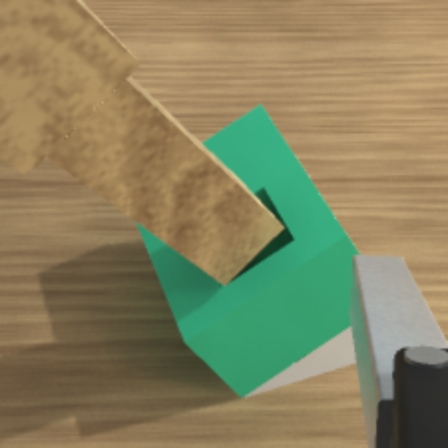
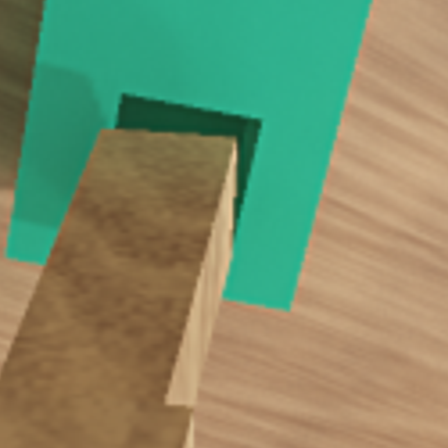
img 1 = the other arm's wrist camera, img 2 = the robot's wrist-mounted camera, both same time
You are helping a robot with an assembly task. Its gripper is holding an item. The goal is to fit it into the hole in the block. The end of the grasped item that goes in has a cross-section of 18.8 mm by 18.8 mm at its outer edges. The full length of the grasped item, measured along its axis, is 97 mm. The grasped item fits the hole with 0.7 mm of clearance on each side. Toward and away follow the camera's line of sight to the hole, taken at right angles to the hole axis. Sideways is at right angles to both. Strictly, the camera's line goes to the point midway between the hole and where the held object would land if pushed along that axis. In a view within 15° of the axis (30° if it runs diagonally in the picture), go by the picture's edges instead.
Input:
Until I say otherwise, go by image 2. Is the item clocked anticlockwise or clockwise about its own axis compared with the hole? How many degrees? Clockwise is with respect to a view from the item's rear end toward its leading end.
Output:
Anticlockwise, 9°

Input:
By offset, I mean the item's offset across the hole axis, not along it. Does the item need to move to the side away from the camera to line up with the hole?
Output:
No

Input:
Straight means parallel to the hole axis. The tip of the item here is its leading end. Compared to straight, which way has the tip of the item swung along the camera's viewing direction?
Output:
Toward the camera

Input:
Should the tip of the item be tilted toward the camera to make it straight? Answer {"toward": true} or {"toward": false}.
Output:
{"toward": false}

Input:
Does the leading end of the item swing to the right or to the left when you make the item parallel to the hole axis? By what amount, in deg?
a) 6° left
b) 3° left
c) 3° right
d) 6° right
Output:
a

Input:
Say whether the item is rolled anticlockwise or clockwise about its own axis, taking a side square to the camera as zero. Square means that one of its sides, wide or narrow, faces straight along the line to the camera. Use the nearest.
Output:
Anticlockwise
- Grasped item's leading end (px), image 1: (232, 231)
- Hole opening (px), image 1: (243, 236)
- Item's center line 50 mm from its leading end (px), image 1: (110, 129)
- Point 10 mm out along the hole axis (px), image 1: (223, 212)
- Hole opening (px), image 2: (177, 174)
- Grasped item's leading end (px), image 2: (167, 194)
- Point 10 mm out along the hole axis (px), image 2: (175, 198)
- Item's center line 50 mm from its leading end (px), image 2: (101, 396)
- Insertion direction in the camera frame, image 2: [0.11, -0.51, 0.85]
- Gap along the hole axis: 4.7 mm
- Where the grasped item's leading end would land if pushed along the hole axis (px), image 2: (168, 183)
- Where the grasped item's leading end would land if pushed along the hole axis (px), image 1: (241, 242)

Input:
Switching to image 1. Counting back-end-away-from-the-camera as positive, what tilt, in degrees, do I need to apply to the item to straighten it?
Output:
9 degrees

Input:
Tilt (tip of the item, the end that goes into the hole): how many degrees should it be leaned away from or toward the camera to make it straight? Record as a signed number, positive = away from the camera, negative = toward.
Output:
-9°

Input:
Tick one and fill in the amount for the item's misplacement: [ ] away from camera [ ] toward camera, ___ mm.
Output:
Toward camera, 1.3 mm

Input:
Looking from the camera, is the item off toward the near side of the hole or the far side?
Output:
Near side
